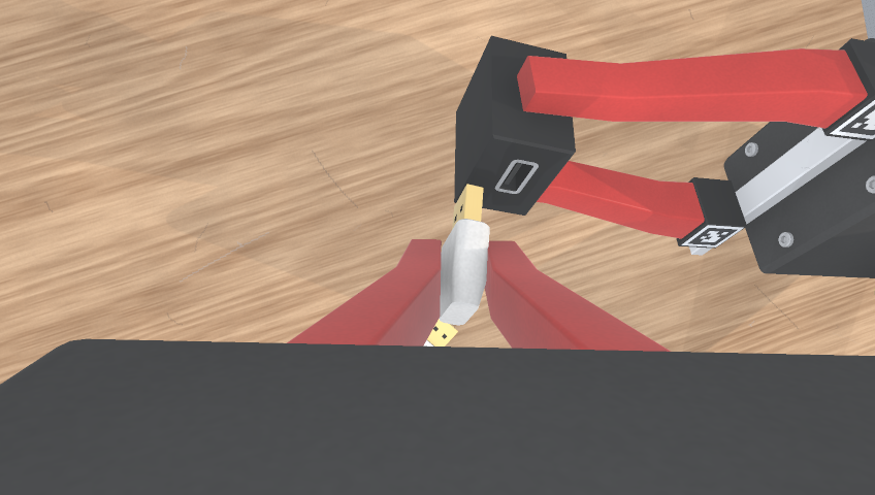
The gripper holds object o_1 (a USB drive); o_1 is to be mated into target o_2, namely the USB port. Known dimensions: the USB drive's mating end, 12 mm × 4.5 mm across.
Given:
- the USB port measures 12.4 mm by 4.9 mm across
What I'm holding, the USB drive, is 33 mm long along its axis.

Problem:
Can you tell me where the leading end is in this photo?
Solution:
[468, 197]
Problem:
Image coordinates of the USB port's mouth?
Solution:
[516, 177]
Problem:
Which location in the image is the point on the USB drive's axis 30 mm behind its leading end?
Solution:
[459, 301]
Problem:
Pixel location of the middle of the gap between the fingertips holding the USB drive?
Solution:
[462, 262]
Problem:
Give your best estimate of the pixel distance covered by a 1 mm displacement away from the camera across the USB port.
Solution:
2.2
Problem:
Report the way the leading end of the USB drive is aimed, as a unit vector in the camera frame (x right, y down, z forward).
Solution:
[0.10, -0.88, 0.47]
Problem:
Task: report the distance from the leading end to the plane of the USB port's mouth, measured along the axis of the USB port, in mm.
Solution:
4.4 mm
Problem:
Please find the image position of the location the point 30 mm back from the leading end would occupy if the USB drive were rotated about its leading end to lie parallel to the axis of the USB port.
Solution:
[467, 302]
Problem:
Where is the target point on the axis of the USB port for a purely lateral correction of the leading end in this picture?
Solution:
[516, 191]
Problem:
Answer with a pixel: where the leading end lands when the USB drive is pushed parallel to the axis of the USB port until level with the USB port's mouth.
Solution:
[468, 183]
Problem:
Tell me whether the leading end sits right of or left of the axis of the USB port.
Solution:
Left
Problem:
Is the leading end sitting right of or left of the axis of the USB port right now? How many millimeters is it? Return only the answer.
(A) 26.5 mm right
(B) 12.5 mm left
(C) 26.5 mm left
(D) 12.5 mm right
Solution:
B
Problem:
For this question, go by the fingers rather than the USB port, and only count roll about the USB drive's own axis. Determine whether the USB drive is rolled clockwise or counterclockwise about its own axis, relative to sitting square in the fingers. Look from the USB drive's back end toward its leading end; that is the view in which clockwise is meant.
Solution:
Clockwise
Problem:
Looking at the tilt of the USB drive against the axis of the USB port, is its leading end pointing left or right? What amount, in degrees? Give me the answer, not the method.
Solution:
Right, 4 degrees
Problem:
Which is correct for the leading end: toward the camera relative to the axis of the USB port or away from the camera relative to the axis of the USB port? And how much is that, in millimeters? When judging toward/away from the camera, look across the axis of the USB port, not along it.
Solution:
Away, 2.2 mm
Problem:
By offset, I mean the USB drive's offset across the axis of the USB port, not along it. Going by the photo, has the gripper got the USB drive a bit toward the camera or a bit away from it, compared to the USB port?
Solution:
A bit away from the camera, 2.2 mm.
